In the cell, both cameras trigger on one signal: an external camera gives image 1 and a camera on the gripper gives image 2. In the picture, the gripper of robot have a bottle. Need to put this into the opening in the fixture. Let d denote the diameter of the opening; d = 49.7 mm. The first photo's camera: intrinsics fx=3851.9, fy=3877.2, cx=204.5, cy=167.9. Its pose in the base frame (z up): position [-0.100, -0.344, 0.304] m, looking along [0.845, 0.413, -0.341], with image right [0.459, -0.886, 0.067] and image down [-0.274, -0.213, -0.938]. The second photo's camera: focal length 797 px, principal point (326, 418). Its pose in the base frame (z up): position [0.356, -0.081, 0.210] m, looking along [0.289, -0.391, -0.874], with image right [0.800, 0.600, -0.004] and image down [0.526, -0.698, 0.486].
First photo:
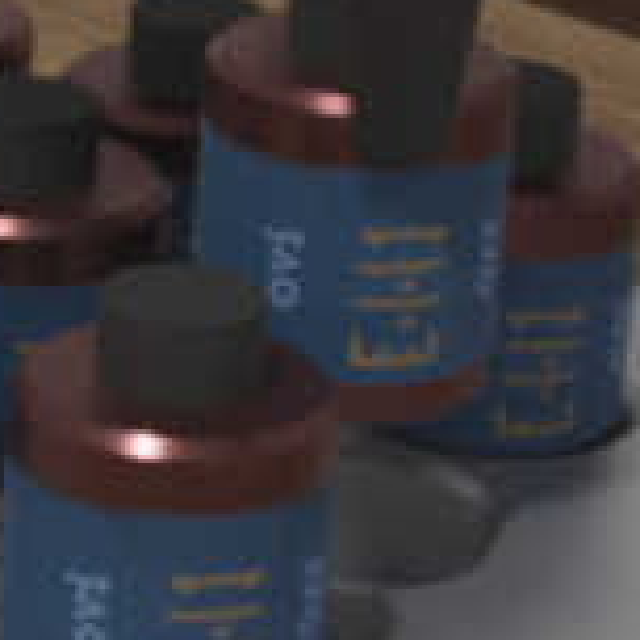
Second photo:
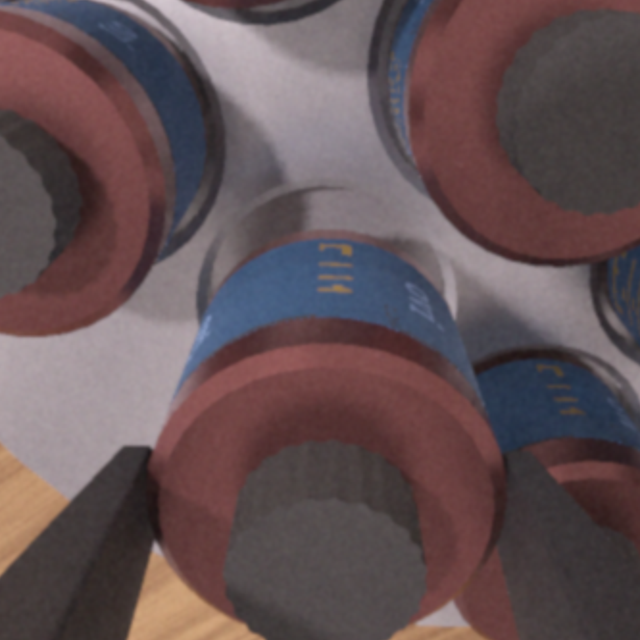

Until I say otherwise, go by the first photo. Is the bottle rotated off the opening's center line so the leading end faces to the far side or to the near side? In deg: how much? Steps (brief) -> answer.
If it were straight, the bottle would be seen about 67° from end-on
It's seen about 67° from end-on
Its rear end leans 67 - 67 = 0°
Answer: 0°

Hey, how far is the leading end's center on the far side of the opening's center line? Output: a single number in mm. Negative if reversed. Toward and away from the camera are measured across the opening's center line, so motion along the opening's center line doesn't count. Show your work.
The first photo: leading end at (336, 370), opening at (333, 512)
The second photo: leading end at (328, 351), opening at (326, 310)
Let g be the gap along the axis, d the offset away from the first photo's camera, and s the offset to the right in the first photo
s ≈ -1.4 mm
In the first photo it looks 21.1 mm out along the axis: 0.91 g + 0.42 d = 21.1
In the second photo it looks 0.5 mm across the axis (right is positive): 0.98 d - 0.22 s = 0.5
Solving: g = 23.1 mm, d = 0.2 mm
Answer: +0.2

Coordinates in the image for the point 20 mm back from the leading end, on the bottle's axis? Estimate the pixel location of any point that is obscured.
(346, 246)

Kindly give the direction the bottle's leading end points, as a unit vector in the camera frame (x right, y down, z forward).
[-0.07, 0.94, 0.34]

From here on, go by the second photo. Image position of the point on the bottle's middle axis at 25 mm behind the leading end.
(327, 419)

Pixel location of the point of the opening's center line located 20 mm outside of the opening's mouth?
(325, 351)

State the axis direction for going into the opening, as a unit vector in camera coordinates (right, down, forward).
[0.00, -0.49, 0.87]

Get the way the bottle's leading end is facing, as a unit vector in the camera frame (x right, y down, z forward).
[0.01, -0.49, 0.87]

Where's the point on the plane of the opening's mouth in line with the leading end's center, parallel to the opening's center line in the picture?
(328, 304)

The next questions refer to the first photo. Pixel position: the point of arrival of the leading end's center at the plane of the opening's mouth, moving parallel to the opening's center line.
(324, 510)

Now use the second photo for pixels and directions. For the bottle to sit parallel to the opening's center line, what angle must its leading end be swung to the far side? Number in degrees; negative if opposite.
0
